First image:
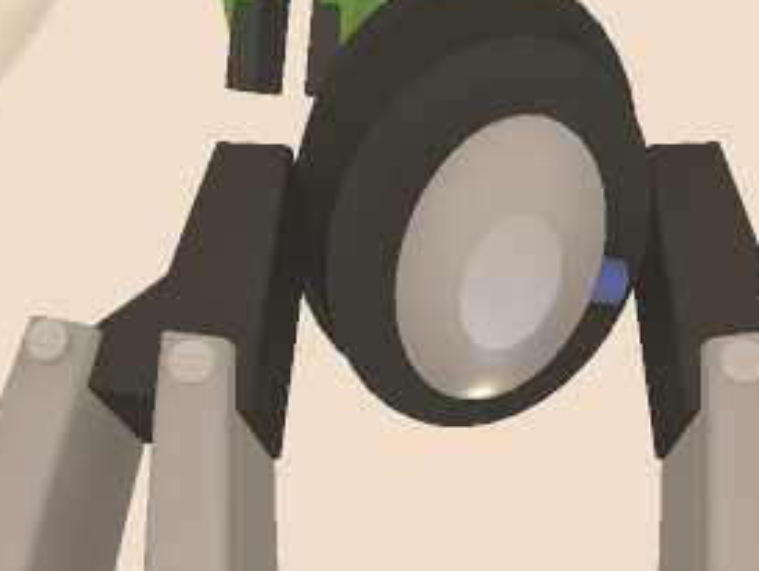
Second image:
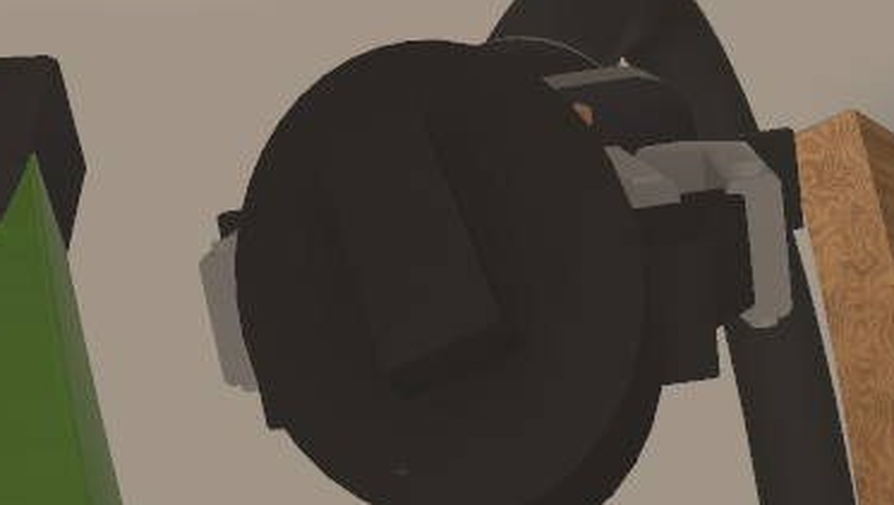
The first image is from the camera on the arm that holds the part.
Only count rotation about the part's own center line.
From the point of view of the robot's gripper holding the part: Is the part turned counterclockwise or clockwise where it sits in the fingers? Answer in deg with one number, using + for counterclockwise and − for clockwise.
-15
